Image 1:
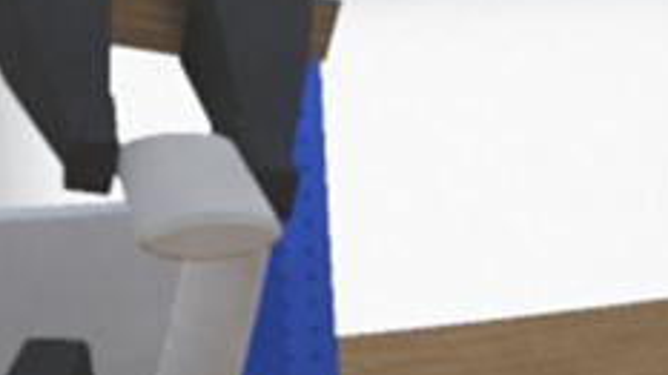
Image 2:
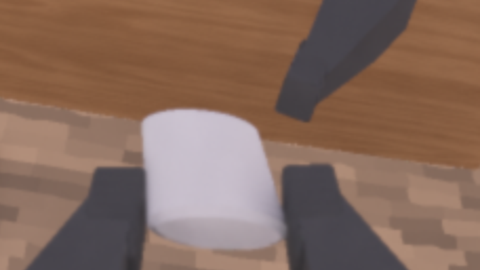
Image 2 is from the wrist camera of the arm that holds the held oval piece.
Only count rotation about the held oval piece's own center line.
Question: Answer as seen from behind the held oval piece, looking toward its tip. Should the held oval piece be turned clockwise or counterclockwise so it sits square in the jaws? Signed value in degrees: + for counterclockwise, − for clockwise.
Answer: 10
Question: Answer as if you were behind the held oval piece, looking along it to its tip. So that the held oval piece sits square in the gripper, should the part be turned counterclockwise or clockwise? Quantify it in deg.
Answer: 10° counterclockwise
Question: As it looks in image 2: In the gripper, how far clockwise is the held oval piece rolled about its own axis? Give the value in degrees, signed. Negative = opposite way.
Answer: 10
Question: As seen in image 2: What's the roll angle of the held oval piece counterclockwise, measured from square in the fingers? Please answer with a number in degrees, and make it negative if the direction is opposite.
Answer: -10
